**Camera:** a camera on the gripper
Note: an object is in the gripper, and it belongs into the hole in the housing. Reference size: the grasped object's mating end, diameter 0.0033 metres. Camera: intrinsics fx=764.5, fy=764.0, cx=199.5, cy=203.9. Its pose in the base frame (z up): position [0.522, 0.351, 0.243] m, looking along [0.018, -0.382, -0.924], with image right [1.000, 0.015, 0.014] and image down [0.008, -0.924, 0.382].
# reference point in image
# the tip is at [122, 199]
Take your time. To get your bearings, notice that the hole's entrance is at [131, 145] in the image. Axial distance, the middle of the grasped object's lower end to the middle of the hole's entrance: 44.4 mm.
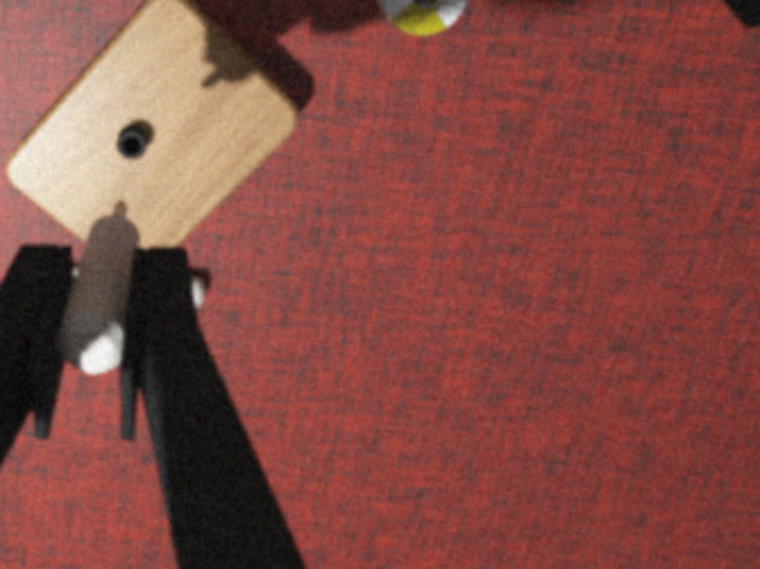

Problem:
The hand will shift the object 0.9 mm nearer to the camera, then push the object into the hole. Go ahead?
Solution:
Not yet. That move goes the wrong way. Shift the object 0.9 mm further from the camera. Then push it straight in.
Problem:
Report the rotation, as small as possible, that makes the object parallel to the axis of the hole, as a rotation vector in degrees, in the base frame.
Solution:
[0, 0, 0]
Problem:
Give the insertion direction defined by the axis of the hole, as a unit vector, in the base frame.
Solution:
[0.00, 0.00, -1.00]
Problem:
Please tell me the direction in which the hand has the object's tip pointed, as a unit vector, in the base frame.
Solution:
[0.00, 0.00, -1.00]
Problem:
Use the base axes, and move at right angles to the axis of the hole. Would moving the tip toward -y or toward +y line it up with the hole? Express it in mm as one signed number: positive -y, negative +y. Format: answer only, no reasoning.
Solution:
+0.8
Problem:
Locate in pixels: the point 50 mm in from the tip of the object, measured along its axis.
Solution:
[100, 302]
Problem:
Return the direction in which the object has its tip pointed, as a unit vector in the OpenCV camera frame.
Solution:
[-0.01, -0.38, 0.92]
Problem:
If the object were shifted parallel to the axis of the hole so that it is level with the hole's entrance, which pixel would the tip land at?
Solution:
[134, 143]
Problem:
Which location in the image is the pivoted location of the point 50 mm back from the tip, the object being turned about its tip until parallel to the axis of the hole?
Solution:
[100, 302]
